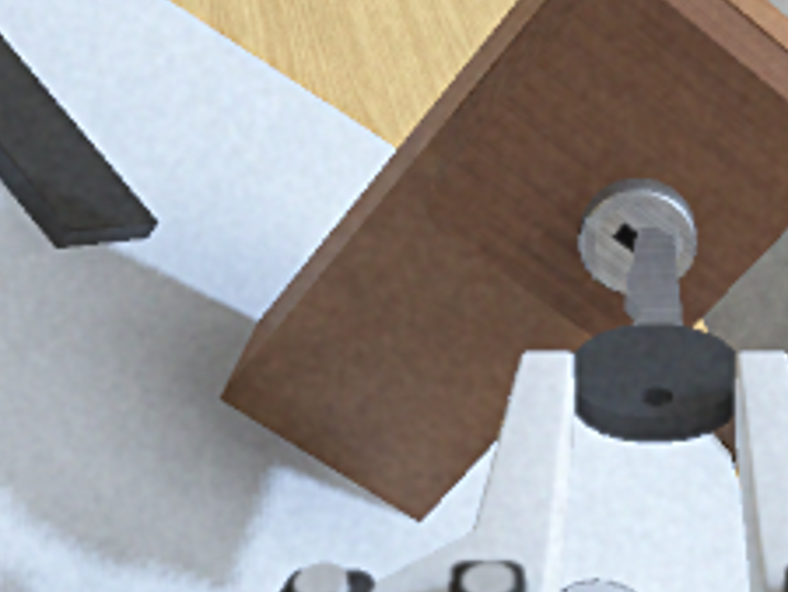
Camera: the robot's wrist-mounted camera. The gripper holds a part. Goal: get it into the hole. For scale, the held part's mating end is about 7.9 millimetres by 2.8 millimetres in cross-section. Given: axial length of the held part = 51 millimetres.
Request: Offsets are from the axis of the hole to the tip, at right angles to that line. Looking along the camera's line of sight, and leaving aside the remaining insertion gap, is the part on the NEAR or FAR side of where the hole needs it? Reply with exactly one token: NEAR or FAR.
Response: NEAR
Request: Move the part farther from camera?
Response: Yes
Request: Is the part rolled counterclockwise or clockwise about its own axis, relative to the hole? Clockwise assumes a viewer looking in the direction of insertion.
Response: counterclockwise
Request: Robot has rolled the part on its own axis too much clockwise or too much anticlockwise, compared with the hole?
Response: anticlockwise
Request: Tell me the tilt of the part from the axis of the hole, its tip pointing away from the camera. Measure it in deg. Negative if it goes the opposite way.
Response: -1
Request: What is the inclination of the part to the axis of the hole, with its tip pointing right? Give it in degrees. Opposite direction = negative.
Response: 0
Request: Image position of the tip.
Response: [647, 235]
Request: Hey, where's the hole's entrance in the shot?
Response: [638, 244]
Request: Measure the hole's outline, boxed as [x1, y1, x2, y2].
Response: [611, 222, 664, 267]
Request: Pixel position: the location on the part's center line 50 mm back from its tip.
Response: [657, 424]
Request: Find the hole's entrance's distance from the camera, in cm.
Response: 21.0 cm
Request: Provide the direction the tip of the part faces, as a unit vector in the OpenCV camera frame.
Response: [-0.03, -0.45, 0.89]
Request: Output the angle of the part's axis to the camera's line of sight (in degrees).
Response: 27°
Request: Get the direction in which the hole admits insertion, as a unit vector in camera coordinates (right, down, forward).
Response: [-0.03, -0.43, 0.90]
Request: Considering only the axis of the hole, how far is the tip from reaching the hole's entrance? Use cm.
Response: 0.91 cm
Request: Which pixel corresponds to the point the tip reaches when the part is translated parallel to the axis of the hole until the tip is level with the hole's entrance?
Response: [646, 211]
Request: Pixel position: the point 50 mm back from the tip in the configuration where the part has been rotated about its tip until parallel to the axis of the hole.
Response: [656, 416]
